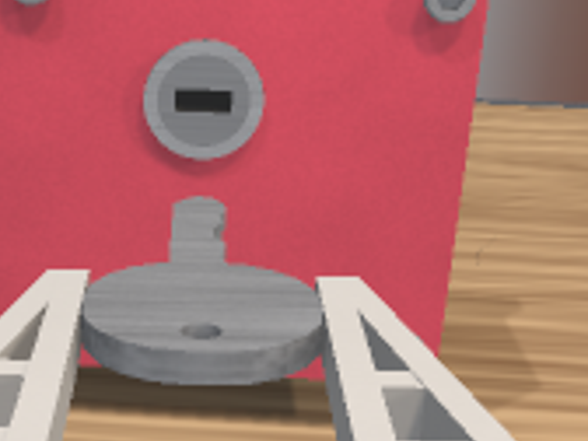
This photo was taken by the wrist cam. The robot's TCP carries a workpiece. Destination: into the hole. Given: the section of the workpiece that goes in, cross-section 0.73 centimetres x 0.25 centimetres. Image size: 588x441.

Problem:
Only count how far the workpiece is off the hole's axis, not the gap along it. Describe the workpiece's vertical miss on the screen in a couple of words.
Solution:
Too far down

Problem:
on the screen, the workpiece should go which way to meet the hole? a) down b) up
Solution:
b

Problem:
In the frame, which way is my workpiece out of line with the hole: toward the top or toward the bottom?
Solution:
bottom
